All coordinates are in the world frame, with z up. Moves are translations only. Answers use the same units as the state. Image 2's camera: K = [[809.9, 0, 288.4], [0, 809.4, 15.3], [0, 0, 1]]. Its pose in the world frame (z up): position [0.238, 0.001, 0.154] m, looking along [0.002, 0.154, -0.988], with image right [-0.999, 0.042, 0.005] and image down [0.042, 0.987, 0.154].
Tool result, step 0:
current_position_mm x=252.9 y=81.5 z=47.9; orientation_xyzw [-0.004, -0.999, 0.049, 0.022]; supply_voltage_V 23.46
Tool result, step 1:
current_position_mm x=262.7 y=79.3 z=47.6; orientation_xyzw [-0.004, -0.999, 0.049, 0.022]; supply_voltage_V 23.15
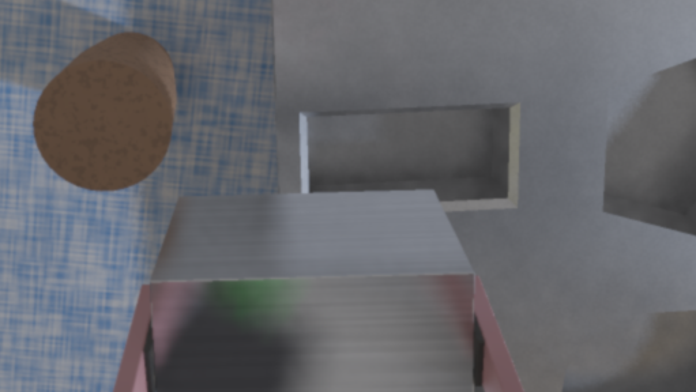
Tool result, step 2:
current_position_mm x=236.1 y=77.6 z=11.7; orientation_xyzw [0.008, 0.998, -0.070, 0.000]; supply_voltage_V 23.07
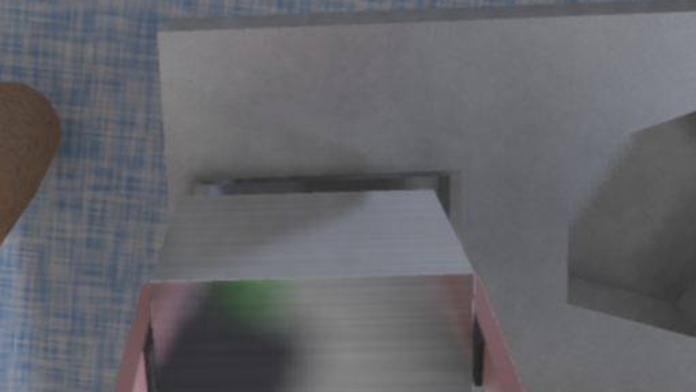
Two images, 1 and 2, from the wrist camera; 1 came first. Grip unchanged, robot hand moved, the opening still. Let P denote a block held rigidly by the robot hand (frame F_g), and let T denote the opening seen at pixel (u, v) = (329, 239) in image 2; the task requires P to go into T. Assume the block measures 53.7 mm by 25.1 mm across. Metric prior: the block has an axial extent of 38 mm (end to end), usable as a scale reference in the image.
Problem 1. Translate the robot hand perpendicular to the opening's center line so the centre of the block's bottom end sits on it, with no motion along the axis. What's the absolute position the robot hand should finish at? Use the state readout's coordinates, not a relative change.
x=231.1 y=78.6 z=11.7
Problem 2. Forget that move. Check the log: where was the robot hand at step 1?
x=262.7 y=79.3 z=47.6
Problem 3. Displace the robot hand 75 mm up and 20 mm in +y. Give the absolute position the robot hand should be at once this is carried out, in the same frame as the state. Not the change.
x=236.1 y=97.6 z=86.7
